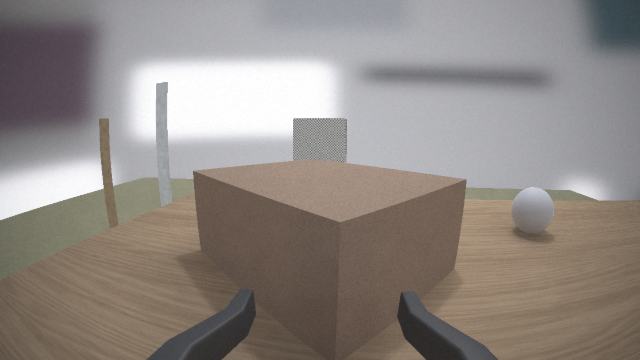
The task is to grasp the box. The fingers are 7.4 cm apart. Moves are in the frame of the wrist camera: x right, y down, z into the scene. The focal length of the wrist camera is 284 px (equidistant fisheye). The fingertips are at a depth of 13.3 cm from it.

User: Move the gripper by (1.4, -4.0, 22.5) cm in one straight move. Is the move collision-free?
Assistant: No

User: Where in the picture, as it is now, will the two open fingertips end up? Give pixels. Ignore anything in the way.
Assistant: (304, 198) and (362, 199)

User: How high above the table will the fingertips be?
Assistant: 4.6 cm

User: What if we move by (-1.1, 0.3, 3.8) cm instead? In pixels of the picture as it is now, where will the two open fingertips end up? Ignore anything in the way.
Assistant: (251, 282) and (366, 285)

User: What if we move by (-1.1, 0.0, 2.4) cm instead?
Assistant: (246, 285) and (370, 289)

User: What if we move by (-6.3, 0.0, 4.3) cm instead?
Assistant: (183, 270) and (285, 279)

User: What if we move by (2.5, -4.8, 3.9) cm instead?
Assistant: (306, 204) and (423, 205)
